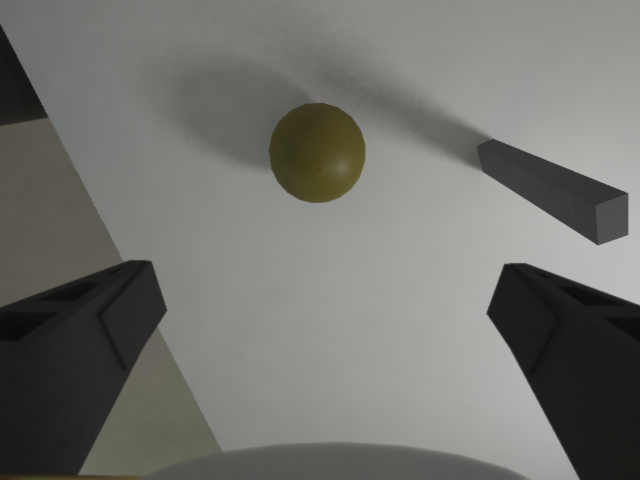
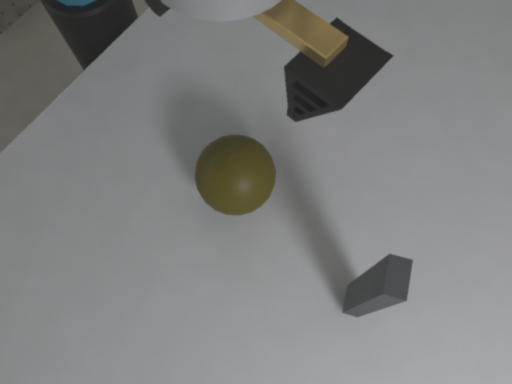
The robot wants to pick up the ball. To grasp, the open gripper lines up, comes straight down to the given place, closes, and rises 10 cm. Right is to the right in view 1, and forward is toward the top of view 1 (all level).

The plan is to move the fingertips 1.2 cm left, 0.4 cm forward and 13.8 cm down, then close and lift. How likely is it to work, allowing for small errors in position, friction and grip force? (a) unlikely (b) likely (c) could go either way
c

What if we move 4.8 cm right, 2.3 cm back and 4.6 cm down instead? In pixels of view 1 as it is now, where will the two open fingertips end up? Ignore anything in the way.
(337, 263) and (539, 265)

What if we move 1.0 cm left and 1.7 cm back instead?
(140, 333) and (441, 336)
